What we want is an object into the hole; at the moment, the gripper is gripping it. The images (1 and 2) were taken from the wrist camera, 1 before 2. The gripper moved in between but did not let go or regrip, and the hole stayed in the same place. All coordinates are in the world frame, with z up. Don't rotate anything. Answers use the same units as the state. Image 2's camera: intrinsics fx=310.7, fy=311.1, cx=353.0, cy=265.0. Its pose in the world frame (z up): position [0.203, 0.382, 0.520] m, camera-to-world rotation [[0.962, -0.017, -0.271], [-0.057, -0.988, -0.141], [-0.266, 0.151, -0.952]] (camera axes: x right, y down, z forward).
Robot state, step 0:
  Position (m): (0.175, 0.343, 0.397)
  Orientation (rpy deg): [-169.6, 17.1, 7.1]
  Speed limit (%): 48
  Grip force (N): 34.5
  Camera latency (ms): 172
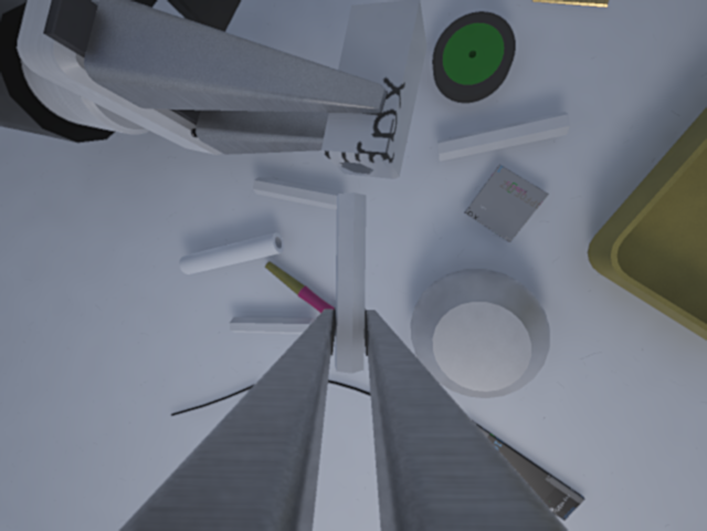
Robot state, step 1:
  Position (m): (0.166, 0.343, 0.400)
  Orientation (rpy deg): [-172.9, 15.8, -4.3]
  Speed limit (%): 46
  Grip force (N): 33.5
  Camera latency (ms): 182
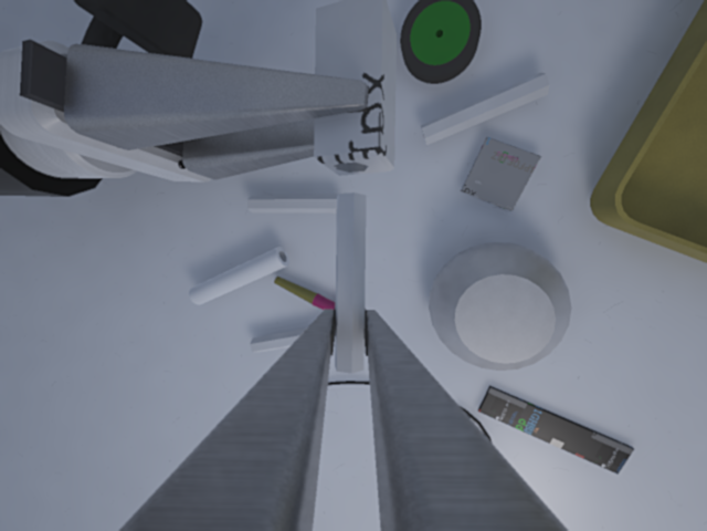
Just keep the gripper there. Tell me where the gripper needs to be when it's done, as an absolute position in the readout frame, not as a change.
(0.166, 0.343, 0.400)
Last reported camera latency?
182 ms
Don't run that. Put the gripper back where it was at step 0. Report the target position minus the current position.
(0.009, 0.000, -0.003)
